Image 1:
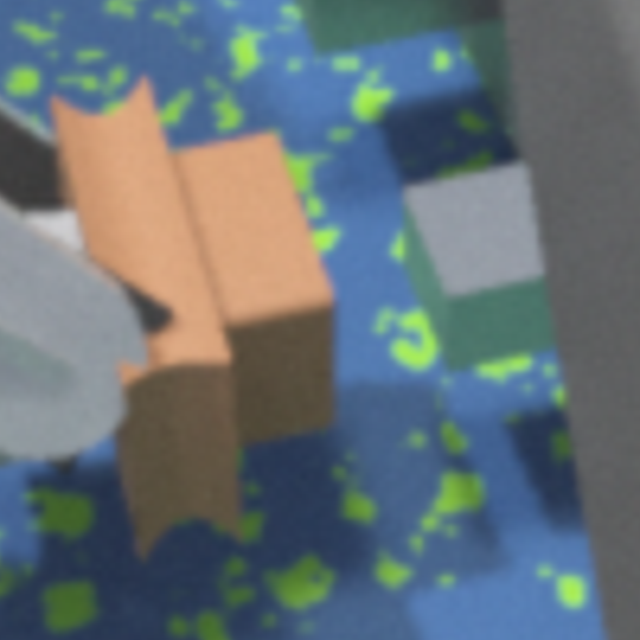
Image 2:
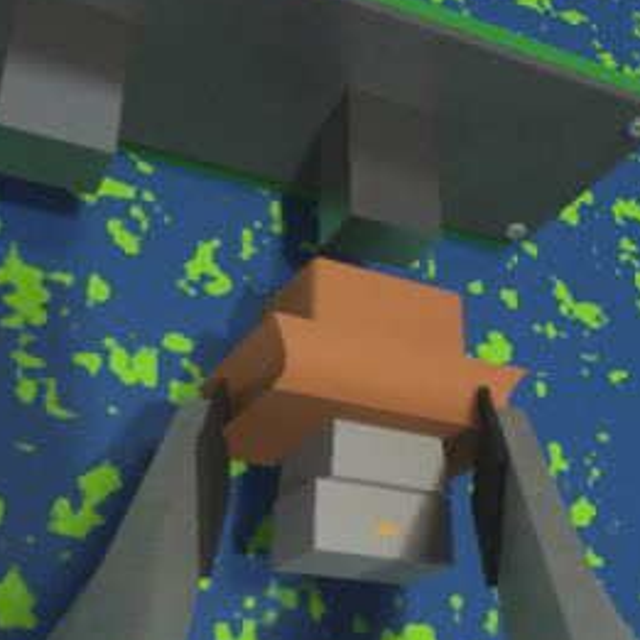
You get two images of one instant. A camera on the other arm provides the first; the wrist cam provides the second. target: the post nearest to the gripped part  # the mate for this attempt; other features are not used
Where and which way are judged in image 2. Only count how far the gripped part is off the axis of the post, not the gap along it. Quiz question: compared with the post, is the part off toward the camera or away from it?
Toward it
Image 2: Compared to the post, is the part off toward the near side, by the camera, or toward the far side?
Toward the near side, 2.3 mm.
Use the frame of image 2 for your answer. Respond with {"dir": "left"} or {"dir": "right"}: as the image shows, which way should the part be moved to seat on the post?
{"dir": "right"}
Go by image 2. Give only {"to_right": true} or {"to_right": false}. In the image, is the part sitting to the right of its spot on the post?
{"to_right": false}
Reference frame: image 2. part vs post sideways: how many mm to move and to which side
4.2 mm, right
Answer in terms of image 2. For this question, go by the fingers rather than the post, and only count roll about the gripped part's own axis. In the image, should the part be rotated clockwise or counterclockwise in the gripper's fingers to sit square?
counterclockwise
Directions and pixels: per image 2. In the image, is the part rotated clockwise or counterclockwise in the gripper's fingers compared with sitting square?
clockwise
